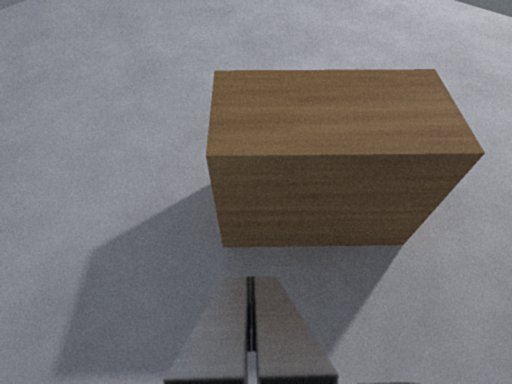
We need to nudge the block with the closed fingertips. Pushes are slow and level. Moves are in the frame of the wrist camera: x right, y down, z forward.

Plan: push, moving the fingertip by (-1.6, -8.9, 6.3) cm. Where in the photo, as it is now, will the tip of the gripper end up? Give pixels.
(222, 87)

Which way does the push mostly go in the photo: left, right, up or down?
up

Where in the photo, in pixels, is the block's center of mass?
(318, 166)

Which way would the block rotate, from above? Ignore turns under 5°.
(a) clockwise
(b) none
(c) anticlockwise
a

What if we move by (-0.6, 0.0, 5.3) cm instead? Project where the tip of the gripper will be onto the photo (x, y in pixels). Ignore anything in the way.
(241, 260)

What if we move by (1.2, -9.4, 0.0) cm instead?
(287, 4)

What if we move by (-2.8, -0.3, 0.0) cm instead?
(163, 289)

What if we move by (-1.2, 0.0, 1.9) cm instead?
(221, 280)
